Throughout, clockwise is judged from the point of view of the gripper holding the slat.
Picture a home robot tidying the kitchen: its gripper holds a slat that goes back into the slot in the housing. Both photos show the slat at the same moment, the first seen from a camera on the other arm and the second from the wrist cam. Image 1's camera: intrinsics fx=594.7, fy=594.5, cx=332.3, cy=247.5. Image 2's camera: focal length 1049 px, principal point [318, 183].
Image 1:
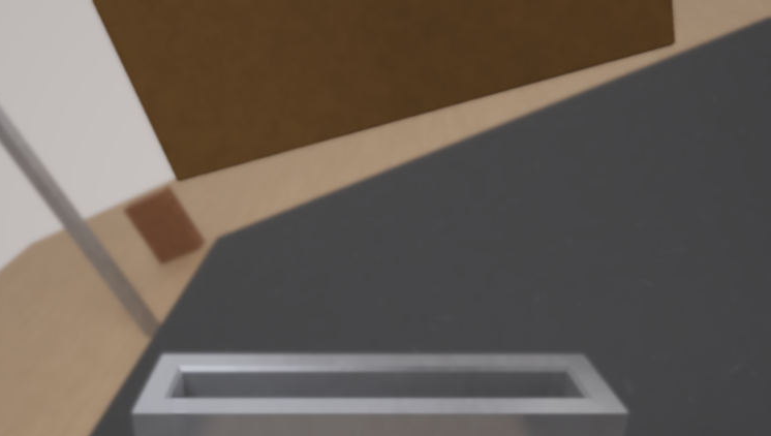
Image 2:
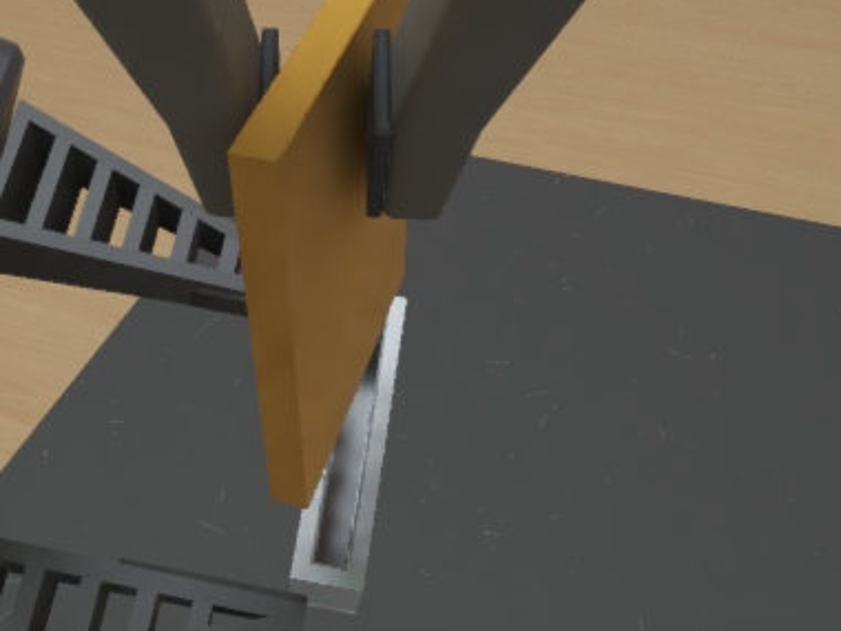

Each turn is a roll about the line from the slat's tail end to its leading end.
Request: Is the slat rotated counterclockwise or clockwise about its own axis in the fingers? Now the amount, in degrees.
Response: 19° clockwise

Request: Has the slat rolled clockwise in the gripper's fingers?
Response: yes
